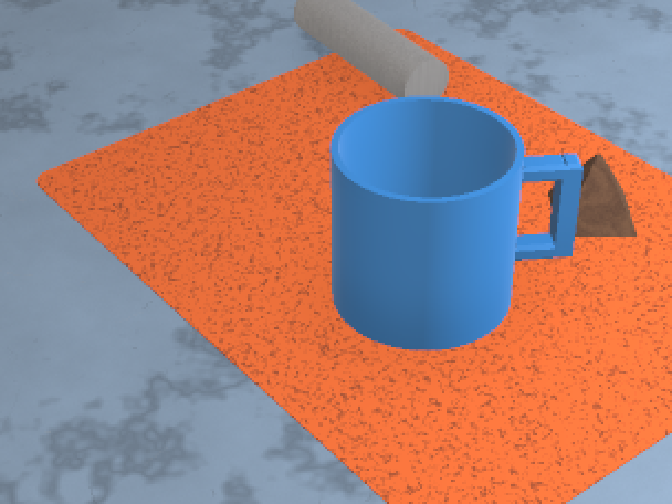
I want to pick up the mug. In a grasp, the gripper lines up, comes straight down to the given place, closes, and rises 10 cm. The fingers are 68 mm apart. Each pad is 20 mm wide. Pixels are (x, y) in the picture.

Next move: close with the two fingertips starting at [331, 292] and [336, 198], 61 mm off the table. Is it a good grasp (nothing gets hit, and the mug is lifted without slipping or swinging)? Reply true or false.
false
